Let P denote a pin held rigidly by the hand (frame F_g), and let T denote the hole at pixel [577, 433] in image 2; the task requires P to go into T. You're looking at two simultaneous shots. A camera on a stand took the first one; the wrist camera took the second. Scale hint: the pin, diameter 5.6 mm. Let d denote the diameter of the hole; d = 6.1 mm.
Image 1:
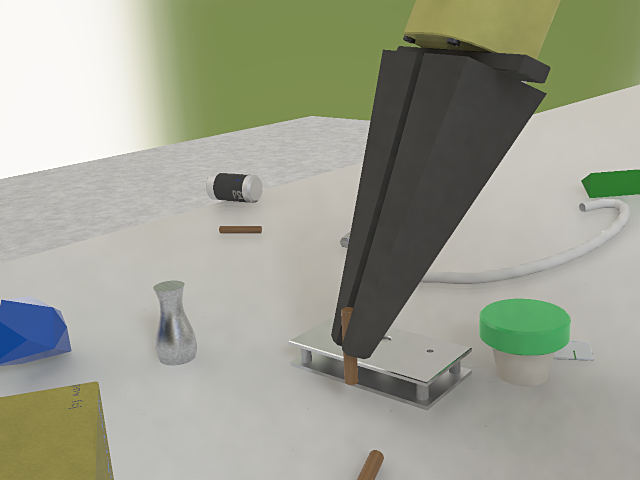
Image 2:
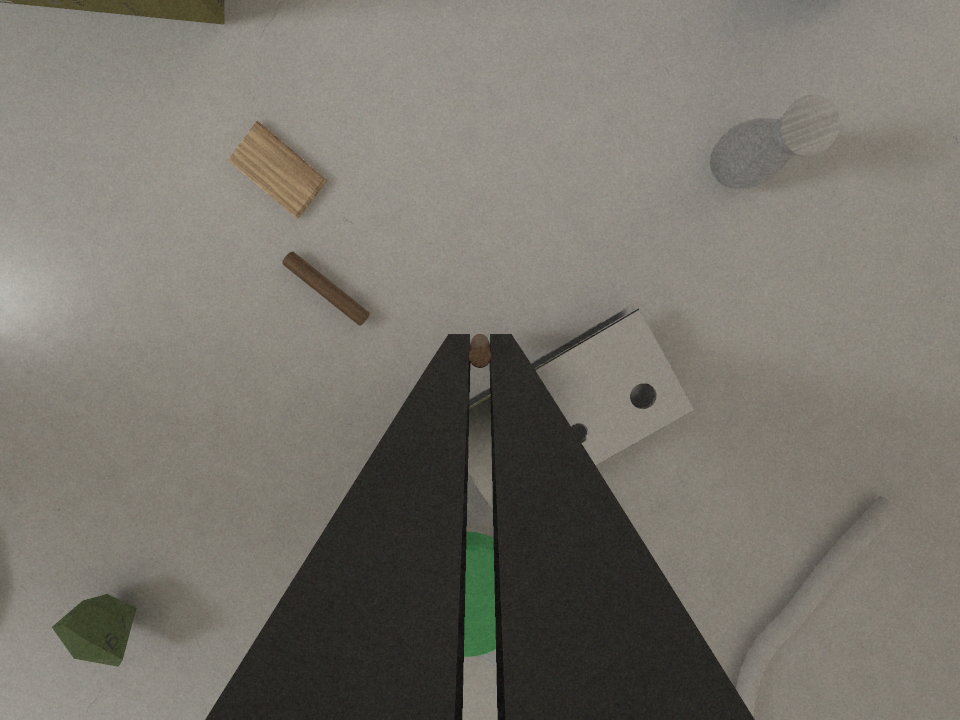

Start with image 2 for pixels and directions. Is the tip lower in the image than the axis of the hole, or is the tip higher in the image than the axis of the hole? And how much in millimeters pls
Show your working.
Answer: Tip at [479, 342], hole at [577, 433]
Gap along the axis ≈ 0.1 mm
Pushed straight in, it lands at [479, 342]
Its miss has a component of 90.9 px up in the image
Scale that way ≈ 3.07 px/mm
Offset = 90.9 / 3.07 = 29.6 mm
=> higher, 29.6 mm

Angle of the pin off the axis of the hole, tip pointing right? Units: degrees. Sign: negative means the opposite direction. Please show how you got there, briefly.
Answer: Tip at [479, 342]
30 mm back along its center line: [479, 356]
If it were straight, that would be at [479, 356]
The difference has a component of 0.0 px right
At about 3.89 px/mm, that's 0.0 / 3.89 = 0.0 mm
Its back end leans asin(0.0 / 30) = 0° that way
=> 0

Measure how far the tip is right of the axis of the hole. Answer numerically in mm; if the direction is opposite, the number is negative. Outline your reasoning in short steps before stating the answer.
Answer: Tip at [479, 342], hole at [577, 433]
Gap along the axis ≈ 0.1 mm
Pushed straight in, it lands at [479, 342]
Its miss has a component of 99.3 px left
Scale that way ≈ 3.13 px/mm
Offset = 99.3 / 3.13 = 31.7 mm
=> -31.7
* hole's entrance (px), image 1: [384, 338]
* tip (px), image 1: [351, 382]
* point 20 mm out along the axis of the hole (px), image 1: [383, 298]
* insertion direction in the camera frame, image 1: [0.05, 0.95, 0.30]
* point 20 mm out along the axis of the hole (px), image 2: [591, 453]
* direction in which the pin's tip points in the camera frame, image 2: [0.00, -0.15, 0.99]
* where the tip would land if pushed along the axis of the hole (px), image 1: [351, 382]
